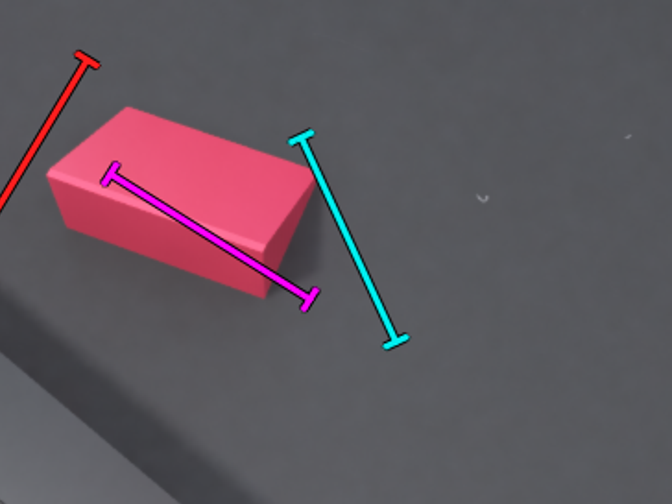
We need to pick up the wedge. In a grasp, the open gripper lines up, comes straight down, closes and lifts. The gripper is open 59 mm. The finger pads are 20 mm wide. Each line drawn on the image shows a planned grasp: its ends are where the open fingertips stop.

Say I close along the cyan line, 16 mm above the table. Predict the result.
The fingers miss it, and close on air.
